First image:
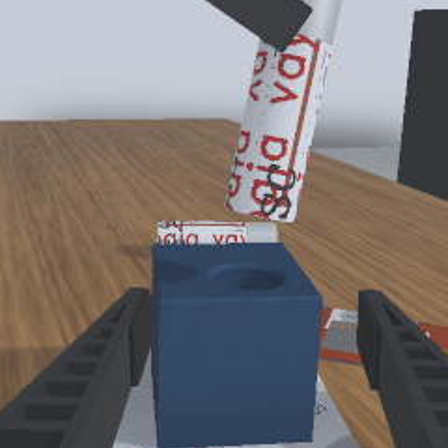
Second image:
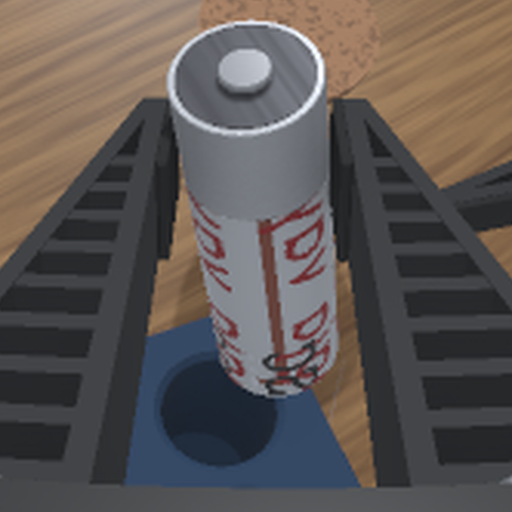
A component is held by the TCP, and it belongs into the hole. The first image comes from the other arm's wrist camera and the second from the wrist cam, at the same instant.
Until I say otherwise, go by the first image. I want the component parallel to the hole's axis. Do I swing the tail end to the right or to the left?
left
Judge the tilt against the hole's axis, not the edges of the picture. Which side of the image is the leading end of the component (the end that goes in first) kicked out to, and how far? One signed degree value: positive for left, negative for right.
9.2°
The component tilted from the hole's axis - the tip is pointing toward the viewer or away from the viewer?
toward
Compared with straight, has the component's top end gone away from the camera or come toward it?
Away
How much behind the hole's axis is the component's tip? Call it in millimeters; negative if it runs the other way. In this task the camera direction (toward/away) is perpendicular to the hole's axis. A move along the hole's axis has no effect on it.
-8.5
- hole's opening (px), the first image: [247, 275]
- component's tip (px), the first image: [258, 215]
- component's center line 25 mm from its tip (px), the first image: [276, 131]
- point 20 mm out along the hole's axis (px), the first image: [250, 214]
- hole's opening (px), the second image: [220, 409]
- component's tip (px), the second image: [278, 345]
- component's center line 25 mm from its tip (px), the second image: [268, 267]
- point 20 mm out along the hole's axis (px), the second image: [233, 370]
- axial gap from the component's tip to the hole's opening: 22.3 mm
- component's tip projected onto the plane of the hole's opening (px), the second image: [260, 390]
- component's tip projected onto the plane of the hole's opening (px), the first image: [255, 285]
